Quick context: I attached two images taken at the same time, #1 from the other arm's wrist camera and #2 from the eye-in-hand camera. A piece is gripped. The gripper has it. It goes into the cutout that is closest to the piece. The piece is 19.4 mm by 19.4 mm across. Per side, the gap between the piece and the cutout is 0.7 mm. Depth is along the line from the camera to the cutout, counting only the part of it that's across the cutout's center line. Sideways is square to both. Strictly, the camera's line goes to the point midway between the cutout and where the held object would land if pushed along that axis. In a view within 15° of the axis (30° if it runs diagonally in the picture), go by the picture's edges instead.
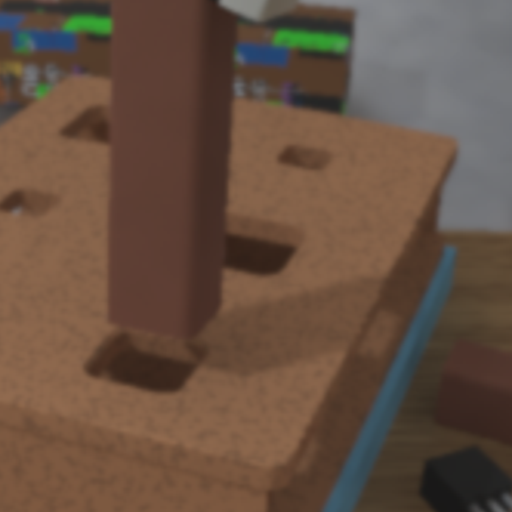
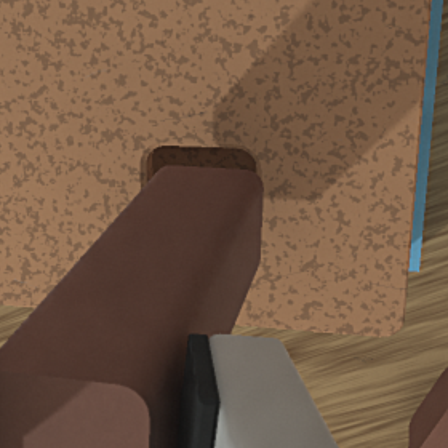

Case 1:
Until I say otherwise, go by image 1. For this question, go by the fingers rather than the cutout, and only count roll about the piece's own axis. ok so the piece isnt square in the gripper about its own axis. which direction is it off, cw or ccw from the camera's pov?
ccw

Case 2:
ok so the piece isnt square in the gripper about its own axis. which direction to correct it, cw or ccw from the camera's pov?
cw

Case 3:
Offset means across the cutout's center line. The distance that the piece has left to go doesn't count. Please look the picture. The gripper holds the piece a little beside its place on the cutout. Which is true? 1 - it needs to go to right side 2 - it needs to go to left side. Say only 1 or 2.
2

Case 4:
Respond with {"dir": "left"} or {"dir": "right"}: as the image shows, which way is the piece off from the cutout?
{"dir": "right"}

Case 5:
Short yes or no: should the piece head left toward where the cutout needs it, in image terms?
Yes

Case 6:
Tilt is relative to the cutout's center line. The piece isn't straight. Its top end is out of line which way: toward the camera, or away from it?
away
